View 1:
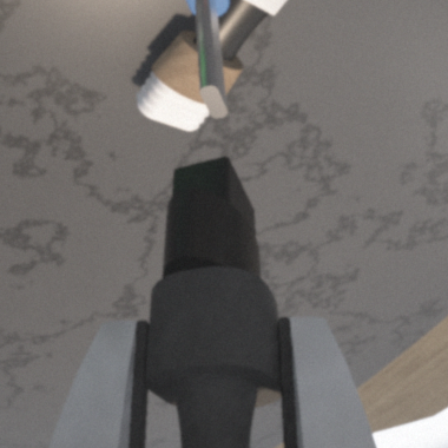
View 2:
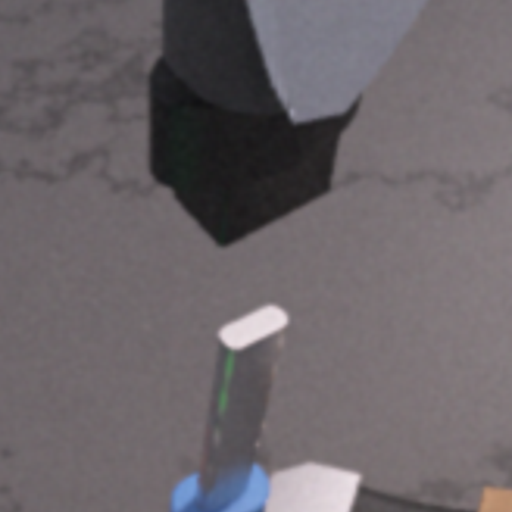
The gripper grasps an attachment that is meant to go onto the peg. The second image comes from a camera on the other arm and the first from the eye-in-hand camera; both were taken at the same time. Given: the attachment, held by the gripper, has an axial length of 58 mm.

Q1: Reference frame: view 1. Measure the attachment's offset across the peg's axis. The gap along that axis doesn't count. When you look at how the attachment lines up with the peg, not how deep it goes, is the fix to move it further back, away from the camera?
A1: Yes
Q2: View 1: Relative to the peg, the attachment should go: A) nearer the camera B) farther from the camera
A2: B
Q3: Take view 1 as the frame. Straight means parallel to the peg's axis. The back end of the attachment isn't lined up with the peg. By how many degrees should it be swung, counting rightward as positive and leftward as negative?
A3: +3°
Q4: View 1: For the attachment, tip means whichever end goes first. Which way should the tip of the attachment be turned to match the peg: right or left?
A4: Left
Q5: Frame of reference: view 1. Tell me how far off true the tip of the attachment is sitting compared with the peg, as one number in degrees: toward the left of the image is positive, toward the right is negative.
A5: -3°
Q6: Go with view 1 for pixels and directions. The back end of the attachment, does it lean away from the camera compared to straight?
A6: No
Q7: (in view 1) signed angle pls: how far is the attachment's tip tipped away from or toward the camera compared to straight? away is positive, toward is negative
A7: +4°
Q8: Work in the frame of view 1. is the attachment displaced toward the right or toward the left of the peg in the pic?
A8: toward the left
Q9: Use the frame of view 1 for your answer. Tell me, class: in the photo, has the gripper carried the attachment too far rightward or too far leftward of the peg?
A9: It has carried it too far leftward.
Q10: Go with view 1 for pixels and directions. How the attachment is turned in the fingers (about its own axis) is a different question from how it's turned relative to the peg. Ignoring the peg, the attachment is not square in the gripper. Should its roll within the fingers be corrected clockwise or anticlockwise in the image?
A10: Clockwise
